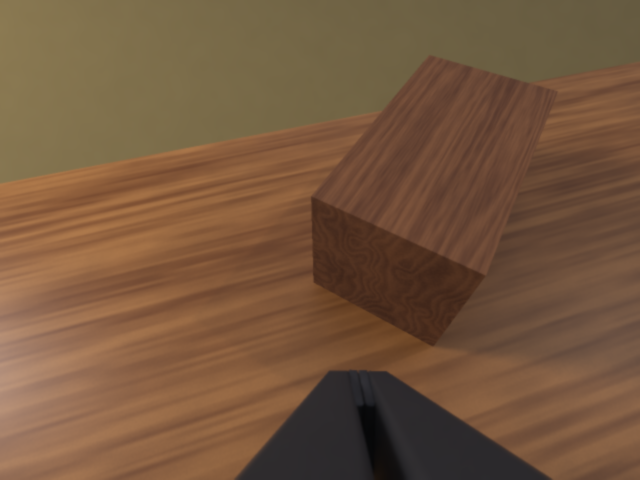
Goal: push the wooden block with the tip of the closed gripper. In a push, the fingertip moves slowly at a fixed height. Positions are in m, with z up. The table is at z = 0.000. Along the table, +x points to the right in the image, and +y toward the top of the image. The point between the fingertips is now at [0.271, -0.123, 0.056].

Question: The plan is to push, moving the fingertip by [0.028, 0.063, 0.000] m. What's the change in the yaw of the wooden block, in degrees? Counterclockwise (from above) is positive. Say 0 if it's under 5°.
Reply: 0

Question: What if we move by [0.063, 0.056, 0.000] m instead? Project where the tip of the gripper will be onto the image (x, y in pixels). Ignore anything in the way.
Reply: [520, 235]

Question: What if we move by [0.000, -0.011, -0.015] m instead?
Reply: [355, 454]

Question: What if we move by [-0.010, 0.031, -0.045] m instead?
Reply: [319, 346]
